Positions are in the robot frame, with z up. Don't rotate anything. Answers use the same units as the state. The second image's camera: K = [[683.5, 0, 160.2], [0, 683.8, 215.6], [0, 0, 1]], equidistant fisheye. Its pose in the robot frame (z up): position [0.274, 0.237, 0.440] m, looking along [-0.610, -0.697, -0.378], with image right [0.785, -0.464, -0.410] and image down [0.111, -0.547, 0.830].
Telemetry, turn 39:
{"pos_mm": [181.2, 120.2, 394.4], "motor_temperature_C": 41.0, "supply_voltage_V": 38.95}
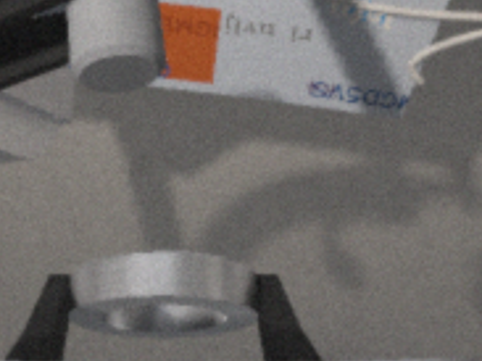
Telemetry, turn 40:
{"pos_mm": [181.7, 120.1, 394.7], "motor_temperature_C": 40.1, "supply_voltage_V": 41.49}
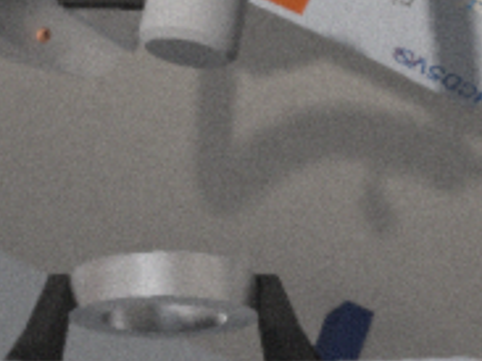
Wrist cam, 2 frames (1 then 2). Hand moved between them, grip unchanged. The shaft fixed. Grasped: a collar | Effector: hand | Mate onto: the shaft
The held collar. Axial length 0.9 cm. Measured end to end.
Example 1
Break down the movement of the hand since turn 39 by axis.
[0.5, -0.1, 0.3]
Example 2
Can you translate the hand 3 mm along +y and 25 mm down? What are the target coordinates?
[181.7, 123.1, 369.7]
